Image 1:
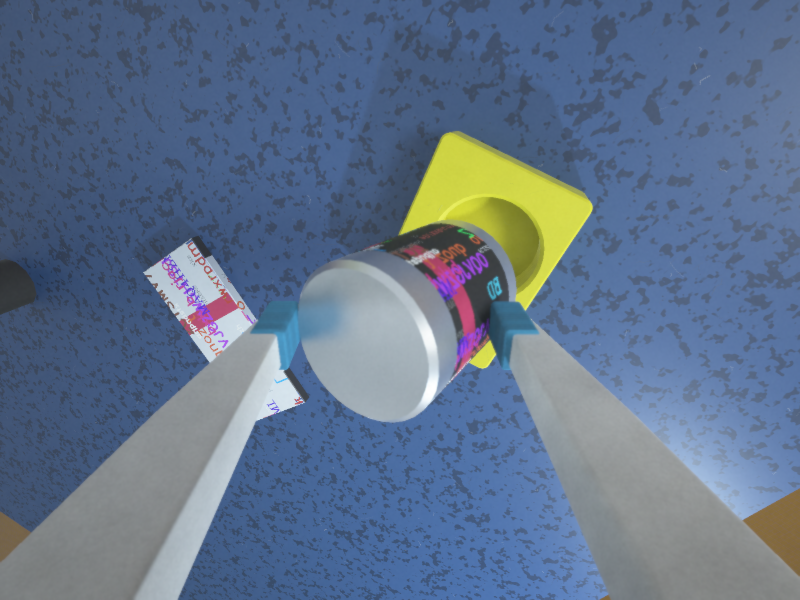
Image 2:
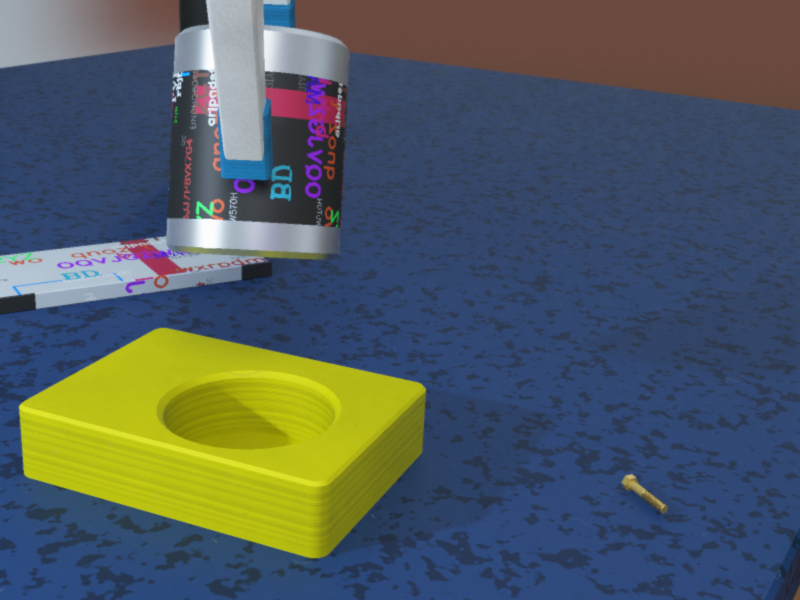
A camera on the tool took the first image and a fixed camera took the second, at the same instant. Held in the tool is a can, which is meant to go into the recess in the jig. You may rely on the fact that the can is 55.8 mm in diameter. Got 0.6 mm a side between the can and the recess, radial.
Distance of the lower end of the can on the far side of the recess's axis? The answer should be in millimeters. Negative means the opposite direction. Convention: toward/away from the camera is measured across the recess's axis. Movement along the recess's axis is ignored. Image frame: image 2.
7.9

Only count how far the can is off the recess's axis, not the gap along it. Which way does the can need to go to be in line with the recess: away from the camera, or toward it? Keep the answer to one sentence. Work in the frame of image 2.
It needs to go toward the camera.

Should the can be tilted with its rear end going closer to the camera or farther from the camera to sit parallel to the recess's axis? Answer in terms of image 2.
closer

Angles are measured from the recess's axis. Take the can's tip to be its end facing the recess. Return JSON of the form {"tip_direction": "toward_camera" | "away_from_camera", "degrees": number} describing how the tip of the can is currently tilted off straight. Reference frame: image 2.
{"tip_direction": "toward_camera", "degrees": 17.3}
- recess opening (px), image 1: [484, 250]
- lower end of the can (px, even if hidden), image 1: [455, 281]
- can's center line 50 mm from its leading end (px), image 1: [392, 324]
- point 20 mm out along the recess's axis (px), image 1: [481, 262]
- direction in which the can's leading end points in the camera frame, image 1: [0.55, -0.33, 0.77]
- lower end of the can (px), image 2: [253, 255]
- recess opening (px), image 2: [249, 406]
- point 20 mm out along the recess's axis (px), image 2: [250, 351]
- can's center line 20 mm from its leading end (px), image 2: [256, 193]
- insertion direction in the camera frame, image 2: [-0.05, 0.94, 0.34]
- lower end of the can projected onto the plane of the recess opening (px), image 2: [252, 396]
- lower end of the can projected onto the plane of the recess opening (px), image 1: [470, 249]
